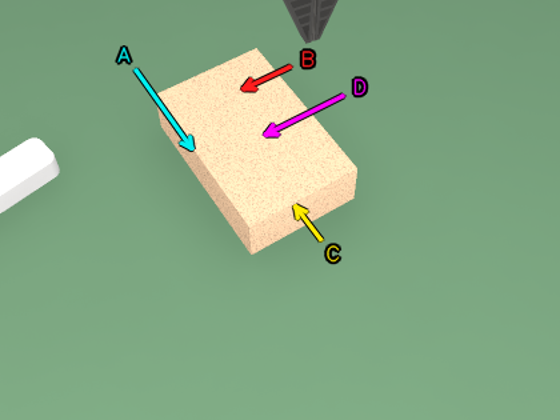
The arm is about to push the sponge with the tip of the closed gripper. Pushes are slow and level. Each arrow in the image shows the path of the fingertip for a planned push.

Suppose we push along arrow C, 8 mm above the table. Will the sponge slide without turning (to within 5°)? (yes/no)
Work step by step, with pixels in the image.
The push goes from [321, 239] to [295, 206].
In the image, it goes mostly up.
The center of mass is at [254, 146]. Projected to the push's height, it's at [254, 153].
The push's line passes through the center of mass.
Pushing up, through the center of mass, slides it with almost no turn.
Answer: yes
